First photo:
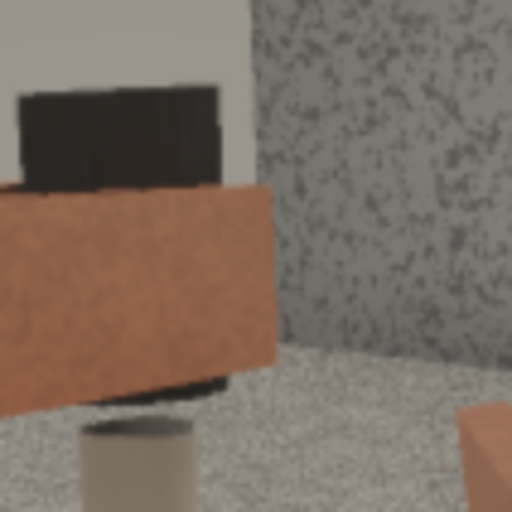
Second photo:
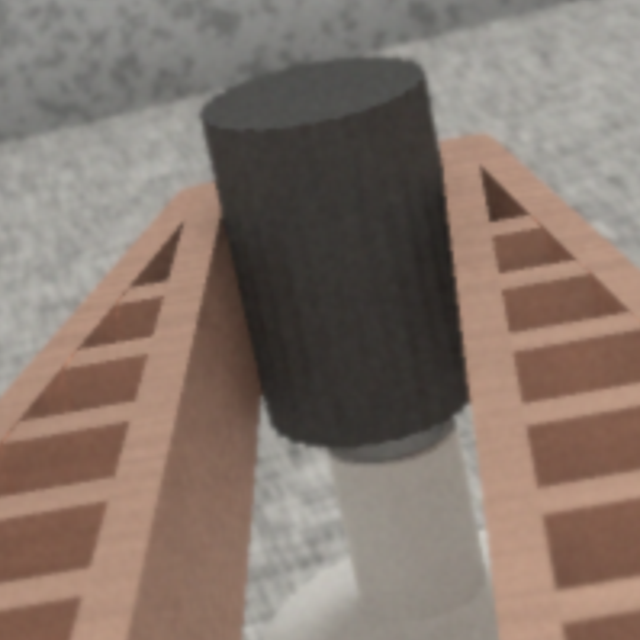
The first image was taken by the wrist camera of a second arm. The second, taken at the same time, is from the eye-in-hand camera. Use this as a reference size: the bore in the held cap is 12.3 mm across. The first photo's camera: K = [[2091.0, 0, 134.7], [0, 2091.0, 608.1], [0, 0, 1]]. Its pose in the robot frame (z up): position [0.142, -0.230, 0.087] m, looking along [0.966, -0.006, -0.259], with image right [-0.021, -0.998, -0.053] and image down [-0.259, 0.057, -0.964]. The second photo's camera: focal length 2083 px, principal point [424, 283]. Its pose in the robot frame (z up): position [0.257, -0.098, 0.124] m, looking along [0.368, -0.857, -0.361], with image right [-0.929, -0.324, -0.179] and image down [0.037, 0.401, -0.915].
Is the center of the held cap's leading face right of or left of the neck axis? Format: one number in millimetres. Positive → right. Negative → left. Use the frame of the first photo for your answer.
-0.2

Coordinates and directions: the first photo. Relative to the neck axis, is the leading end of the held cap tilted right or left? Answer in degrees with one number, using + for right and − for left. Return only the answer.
0

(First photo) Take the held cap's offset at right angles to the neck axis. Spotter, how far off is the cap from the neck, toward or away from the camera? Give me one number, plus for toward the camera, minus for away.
-0.6 mm

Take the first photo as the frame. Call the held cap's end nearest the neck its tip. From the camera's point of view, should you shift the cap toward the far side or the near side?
The near side
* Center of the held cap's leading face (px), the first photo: [132, 390]
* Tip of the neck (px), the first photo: [136, 426]
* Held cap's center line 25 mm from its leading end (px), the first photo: [117, 91]
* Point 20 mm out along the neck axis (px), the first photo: [123, 190]
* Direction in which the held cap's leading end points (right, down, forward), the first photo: [0.05, 0.96, 0.26]
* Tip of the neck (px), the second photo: [391, 432]
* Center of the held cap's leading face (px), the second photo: [375, 398]
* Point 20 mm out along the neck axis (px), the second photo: [341, 194]
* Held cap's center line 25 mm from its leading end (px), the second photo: [312, 92]
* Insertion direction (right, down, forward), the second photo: [0.18, 0.92, 0.36]
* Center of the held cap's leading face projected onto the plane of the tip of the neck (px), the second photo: [382, 433]
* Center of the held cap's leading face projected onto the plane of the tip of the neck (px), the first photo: [133, 425]
